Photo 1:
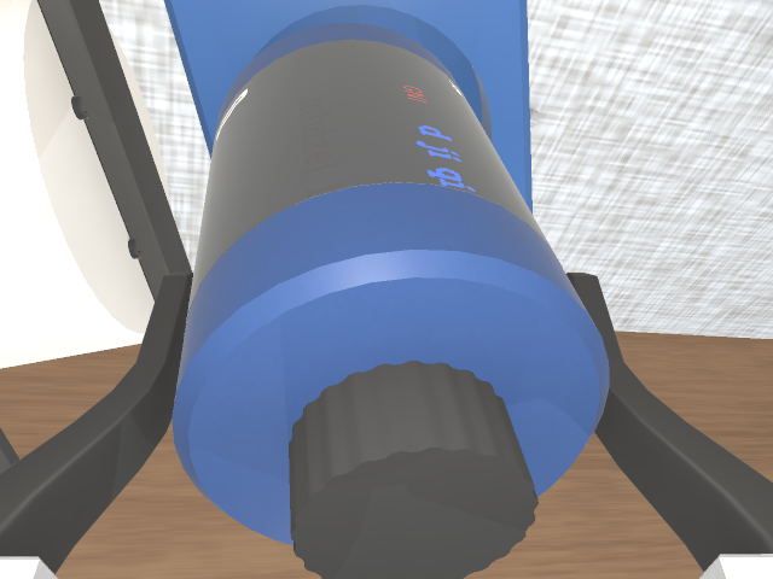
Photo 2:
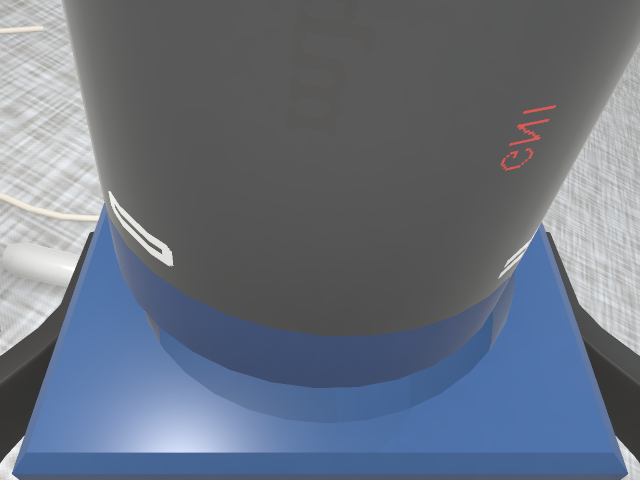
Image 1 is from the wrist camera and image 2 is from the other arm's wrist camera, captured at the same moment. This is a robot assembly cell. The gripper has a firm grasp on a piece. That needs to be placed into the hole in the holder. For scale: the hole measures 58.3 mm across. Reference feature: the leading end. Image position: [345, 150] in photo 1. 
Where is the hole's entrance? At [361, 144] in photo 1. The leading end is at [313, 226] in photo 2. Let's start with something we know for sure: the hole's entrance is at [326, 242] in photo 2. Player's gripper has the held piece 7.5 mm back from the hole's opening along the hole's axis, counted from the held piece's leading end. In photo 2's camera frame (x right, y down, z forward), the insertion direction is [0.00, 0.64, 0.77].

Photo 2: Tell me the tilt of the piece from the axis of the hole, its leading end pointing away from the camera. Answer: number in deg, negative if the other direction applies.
-5

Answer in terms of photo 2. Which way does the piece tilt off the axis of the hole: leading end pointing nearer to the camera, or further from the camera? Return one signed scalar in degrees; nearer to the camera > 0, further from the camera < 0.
5
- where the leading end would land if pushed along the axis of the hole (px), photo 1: [346, 138]
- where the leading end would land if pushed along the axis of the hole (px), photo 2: [313, 258]
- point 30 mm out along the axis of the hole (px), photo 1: [362, 200]

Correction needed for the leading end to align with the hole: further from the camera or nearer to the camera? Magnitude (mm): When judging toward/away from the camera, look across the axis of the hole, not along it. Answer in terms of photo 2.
3.2 mm further

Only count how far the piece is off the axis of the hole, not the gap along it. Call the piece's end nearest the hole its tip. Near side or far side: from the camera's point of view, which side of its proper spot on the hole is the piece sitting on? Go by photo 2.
Near side
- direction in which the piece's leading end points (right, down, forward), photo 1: [-0.13, -0.61, 0.78]

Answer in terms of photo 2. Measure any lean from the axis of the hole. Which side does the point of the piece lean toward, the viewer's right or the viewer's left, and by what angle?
The viewer's left, 7°

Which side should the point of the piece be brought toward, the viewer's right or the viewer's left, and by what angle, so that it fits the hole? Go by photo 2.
The viewer's right, 7°
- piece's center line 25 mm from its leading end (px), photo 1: [357, 211]
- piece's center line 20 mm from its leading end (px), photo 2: [331, 105]

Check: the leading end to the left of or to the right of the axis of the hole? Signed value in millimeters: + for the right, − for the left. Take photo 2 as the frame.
-1.9

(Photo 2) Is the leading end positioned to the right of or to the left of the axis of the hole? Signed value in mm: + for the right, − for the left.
-1.9
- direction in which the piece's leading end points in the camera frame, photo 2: [-0.12, 0.70, 0.71]
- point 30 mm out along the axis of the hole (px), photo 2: [328, 78]

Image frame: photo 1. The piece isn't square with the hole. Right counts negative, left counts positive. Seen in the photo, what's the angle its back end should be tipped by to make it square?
6°

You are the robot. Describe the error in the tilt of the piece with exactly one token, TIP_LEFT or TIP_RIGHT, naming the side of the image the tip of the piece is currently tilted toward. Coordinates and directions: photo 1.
TIP_LEFT
